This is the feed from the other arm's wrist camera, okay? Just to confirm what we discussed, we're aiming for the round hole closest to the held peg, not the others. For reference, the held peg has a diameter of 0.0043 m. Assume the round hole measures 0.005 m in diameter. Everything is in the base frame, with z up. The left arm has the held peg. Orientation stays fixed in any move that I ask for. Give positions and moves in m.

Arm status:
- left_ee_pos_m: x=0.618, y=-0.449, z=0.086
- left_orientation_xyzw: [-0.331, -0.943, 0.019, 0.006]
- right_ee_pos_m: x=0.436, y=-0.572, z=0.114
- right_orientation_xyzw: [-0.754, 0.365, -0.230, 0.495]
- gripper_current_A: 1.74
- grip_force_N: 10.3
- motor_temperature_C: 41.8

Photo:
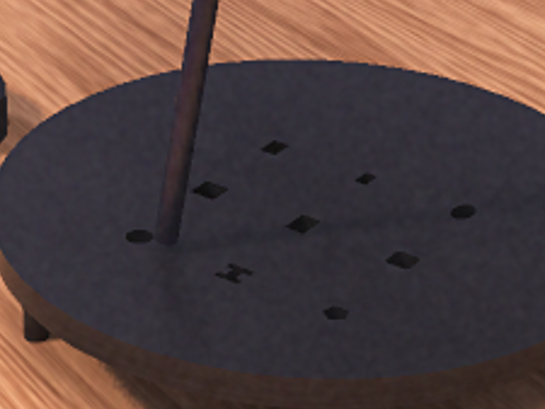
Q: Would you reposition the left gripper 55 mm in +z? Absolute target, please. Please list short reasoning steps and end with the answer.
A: Now at x=0.618, y=-0.449, z=0.086
Move by x=0.000, y=0.000, z=0.055
x: 0.618 + 0.000 = 0.618
y: -0.449 + 0.000 = -0.449
z: 0.086 + 0.055 = 0.141
Final answer: x=0.618, y=-0.449, z=0.141
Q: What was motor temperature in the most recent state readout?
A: 41.8 C
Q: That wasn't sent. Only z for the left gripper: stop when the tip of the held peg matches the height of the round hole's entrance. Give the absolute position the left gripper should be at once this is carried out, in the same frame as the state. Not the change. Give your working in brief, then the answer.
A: Now at x=0.618, y=-0.449, z=0.086
Move by x=0.000, y=0.000, z=-0.002
x: 0.618 + 0.000 = 0.618
y: -0.449 + 0.000 = -0.449
z: 0.086 - 0.002 = 0.084
Final answer: x=0.618, y=-0.449, z=0.084
